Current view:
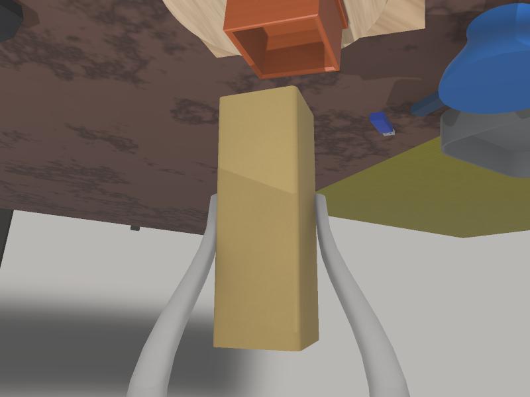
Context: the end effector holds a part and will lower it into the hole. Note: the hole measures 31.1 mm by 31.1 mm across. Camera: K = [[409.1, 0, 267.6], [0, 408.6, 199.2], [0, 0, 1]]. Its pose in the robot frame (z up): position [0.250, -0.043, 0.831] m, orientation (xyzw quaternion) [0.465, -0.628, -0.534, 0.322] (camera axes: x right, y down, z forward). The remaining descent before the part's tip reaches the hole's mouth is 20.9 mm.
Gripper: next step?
Tilt the part's rear end 5.3° left, pivoting on its leading end. Turn it 2.4° counterclockwise, as seen from its rear end. Move the part 4 mm right and 7 mm toward the camera. Then guide it straight in.
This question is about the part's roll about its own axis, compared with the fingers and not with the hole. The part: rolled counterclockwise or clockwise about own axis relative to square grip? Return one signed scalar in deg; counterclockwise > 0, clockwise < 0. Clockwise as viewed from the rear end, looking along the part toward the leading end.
18.8
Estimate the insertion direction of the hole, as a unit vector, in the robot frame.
[0.00, 0.00, -1.00]
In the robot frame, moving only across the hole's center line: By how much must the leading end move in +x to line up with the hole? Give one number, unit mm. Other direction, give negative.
4
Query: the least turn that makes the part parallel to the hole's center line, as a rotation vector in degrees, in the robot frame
[-5, 3, 0]
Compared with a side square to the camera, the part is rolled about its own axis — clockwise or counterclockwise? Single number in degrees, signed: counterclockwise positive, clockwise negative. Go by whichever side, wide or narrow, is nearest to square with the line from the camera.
18.7
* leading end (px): (268, 108)
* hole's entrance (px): (284, 52)
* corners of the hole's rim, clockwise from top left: (231, 33), (313, 20), (332, 68), (262, 76)
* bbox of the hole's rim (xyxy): [231, 20, 332, 76]
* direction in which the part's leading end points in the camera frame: [0.00, -0.98, 0.20]
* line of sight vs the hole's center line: 57.3°
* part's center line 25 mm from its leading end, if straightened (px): (262, 168)
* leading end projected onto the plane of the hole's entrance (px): (273, 60)
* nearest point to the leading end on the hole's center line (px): (280, 101)
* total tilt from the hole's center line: 5.4°
